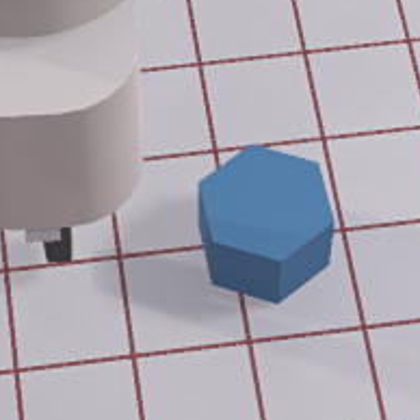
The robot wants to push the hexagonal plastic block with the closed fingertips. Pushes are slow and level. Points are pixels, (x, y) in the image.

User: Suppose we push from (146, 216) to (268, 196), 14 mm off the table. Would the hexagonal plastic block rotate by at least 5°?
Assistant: Yes
